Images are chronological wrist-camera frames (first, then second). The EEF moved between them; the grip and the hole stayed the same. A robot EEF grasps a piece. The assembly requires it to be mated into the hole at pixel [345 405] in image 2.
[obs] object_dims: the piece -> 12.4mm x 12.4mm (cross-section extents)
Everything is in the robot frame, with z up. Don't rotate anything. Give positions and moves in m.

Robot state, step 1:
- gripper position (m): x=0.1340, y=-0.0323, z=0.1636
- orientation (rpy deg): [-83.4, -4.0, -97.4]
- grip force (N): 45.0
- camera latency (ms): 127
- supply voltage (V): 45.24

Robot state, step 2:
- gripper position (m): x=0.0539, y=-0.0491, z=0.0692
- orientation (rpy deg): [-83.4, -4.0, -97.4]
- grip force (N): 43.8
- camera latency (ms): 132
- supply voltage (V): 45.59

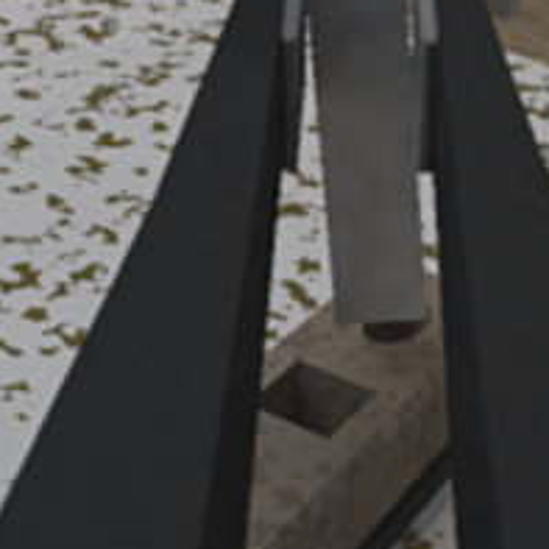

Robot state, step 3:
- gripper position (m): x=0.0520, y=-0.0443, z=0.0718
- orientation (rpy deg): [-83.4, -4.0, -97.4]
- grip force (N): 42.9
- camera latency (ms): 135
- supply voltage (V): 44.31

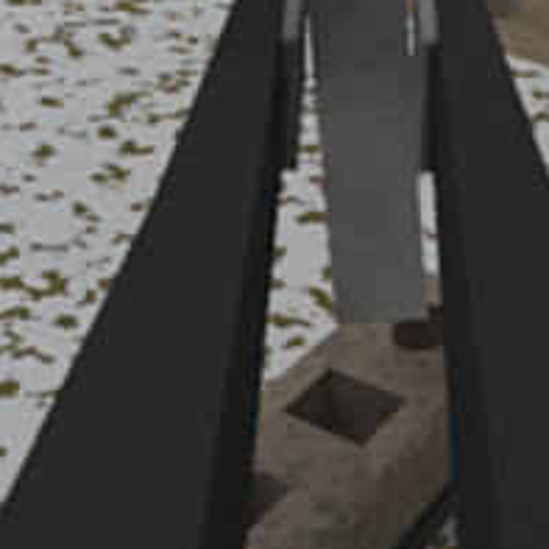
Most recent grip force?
42.9 N
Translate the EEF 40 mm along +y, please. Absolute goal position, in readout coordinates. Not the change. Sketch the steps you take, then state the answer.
Now at x=0.0520, y=-0.0443, z=0.0718
Move by x=0.0000, y=0.0400, z=0.0000
x: 0.0520 + 0.0000 = 0.0520
y: -0.0443 + 0.0400 = -0.0043
z: 0.0718 + 0.0000 = 0.0718
So: x=0.0520, y=-0.0043, z=0.0718
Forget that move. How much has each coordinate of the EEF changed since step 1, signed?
x=-0.0820, y=-0.0120, z=-0.0918
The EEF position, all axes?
x=0.0520, y=-0.0443, z=0.0718
